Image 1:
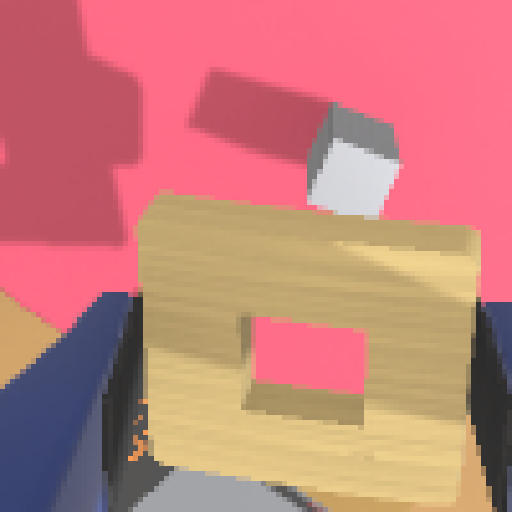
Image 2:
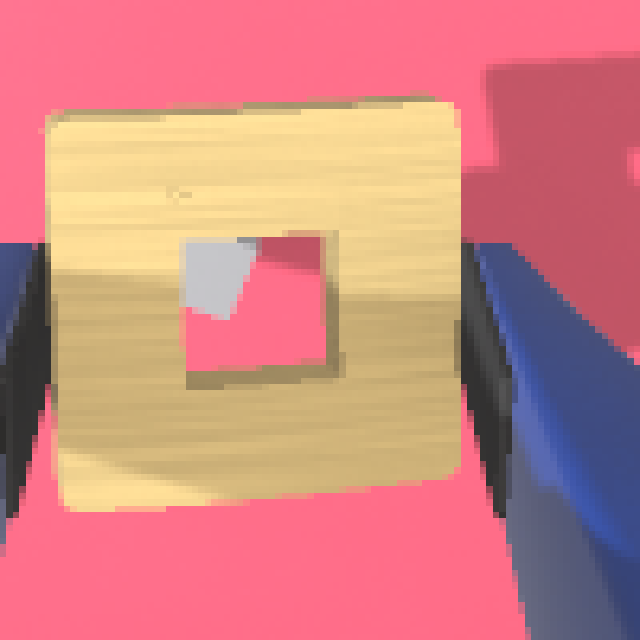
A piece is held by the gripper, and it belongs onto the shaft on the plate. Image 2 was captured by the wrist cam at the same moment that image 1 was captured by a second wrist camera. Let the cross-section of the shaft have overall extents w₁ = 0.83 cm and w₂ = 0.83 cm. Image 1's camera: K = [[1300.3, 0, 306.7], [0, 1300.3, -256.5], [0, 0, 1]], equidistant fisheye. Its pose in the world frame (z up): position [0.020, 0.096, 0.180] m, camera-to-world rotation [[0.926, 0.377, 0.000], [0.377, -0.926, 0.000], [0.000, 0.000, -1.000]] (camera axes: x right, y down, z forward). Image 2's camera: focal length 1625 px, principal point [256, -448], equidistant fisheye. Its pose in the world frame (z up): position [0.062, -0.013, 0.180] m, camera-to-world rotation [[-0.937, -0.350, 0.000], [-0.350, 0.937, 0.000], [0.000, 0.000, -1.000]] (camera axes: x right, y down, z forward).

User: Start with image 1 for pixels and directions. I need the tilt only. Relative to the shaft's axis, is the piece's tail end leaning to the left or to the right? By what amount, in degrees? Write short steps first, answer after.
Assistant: Leading end at [312, 341]
10 mm back along its center line: [290, 403]
If it were straight, that would be at [313, 388]
The difference has a component of 23.8 px to the left
At about 10.99 px/mm, that's 23.8 / 10.99 = 2.2 mm
Its tail end leans asin(2.2 / 10) = 13° that way, so its leading end points to the right
Answer: 13 degrees left
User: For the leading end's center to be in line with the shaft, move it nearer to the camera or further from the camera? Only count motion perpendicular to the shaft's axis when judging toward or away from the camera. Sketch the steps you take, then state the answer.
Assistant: Image 1: leading end at [312, 341], shaft at [354, 183]
Image 2: leading end at [249, 295], shaft at [201, 271]
Let g be the gap along the axis, d the offset away from image 1's camera, and s the offset to the right in image 1
s ≈ -5.2 mm
In image 1 it looks 15.5 mm out along the axis: 0.33 g + 0.94 d + 0.05 s = 15.5
In image 2 it looks 1.7 mm out along the axis: 0.43 g - 0.89 d + 0.14 s = 1.7
Solving: g = 23.4 mm, d = 8.6 mm
Answer: Nearer
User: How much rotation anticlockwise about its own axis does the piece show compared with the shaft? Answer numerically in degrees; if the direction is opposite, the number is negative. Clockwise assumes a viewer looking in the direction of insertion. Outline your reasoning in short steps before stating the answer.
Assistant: Across its leading end, its midline runs from [159, 319] to [472, 359]
Matched to the shaft, that would run from [166, 276] to [458, 400]
So it's rolled about 20° anticlockwise
Answer: 20
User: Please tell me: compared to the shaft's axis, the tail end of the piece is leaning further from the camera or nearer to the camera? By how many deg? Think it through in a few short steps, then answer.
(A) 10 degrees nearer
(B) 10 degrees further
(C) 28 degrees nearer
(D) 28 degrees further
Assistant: Leading end at [312, 341]
10 mm back along its center line: [290, 403]
If it were straight, that would be at [313, 388]
The difference has a component of 16.0 px further from the camera
At about 9.25 px/mm, that's 16.0 / 9.25 = 1.7 mm
Its tail end leans asin(1.7 / 10) = 10° that way, so its leading end points nearer to the camera
Answer: B
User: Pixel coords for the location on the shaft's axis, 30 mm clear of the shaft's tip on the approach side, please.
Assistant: [365, 289]
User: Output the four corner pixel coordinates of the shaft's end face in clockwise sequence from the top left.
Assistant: [334, 138], [401, 163], [373, 226], [306, 201]
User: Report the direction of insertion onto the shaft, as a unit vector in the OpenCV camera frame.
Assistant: [0.00, 0.00, 1.00]
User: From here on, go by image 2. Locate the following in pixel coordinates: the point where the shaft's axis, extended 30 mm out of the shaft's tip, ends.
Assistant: [189, 432]
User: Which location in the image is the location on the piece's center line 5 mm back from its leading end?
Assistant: [262, 312]
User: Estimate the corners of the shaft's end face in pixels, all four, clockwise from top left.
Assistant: [175, 220], [258, 248], [228, 321], [145, 293]
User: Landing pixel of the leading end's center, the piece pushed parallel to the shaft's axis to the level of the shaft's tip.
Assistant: [250, 186]
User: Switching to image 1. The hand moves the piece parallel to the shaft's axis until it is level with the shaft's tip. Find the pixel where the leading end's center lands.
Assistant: [311, 253]
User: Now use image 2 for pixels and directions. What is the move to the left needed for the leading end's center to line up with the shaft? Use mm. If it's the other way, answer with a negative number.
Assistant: 4.1
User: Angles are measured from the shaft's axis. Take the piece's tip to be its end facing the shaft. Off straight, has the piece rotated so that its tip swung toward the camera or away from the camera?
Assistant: Away from the camera
